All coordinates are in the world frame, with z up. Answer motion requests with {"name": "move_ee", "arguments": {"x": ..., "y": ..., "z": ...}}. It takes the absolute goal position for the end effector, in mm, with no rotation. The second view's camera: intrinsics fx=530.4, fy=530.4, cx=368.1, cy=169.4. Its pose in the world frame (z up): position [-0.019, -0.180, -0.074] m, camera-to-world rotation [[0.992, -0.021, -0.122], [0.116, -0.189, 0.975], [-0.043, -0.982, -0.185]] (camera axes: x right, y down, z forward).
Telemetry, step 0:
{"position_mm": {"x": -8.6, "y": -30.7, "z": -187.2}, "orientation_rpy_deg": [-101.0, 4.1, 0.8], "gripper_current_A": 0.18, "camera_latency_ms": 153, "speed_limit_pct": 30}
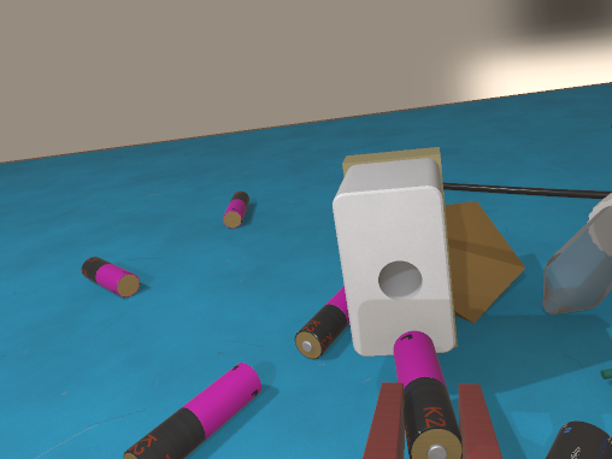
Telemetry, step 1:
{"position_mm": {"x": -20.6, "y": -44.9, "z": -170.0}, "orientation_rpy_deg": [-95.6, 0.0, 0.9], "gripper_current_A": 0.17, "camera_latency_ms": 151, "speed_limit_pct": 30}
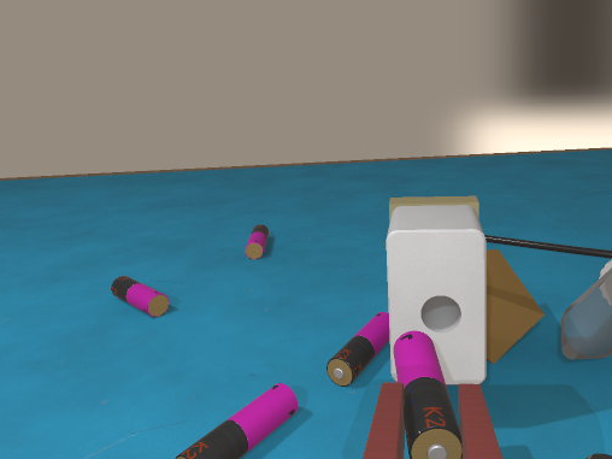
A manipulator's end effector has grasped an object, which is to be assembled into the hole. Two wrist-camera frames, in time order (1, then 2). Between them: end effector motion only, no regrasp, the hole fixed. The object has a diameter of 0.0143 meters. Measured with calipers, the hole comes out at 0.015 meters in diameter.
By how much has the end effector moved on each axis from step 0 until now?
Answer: {"x": -12.0, "y": -14.2, "z": 17.2}
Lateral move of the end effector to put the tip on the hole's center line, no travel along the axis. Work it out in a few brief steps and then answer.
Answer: Now at {"x": -20.6, "y": -44.9, "z": -170.0}
Move by {"x": 10.0, "y": 0.2, "z": 4.9}
x: -20.6 + 10.0 = -10.6
y: -44.9 + 0.2 = -44.7
z: -170.0 + 4.9 = -165.1
=> {"name": "move_ee", "arguments": {"x": -10.6, "y": -44.7, "z": -165.1}}
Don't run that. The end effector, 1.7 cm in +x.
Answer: {"name": "move_ee", "arguments": {"x": -3.6, "y": -44.9, "z": -170.0}}
